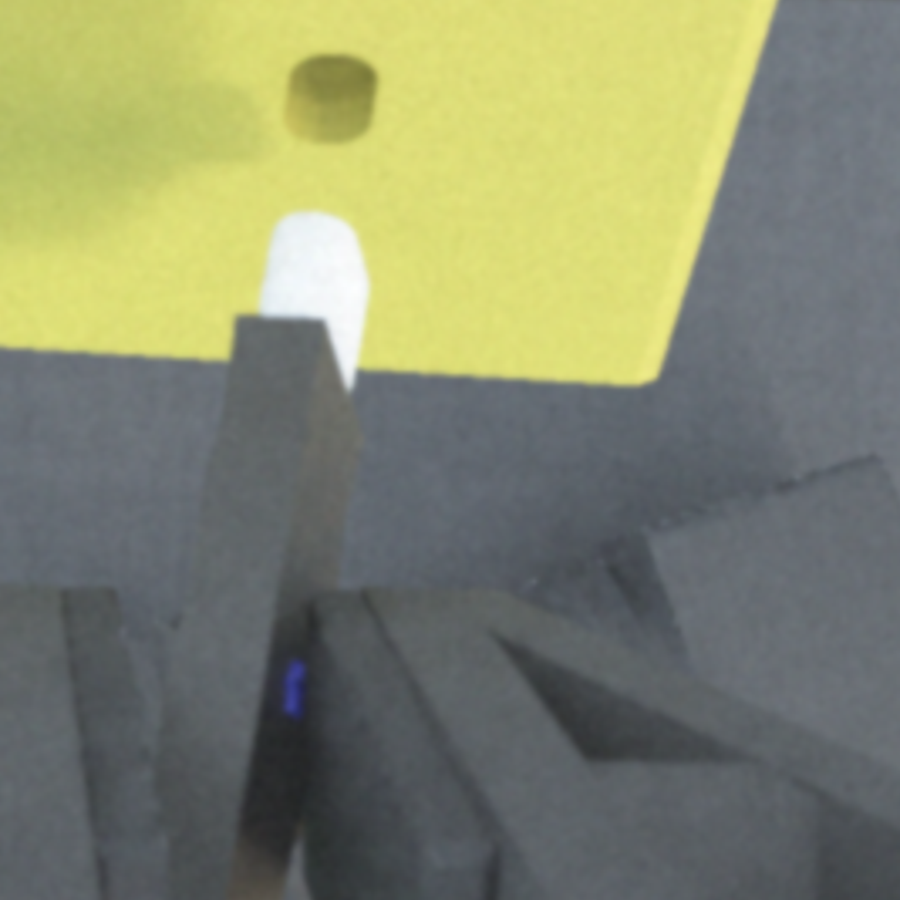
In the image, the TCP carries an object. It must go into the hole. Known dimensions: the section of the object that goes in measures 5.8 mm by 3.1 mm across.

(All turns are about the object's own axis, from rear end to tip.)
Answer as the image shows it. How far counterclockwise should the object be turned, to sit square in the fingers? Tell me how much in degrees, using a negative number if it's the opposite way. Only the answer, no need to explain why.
-15

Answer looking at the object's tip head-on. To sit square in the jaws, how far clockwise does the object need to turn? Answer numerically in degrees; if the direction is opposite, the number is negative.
-15
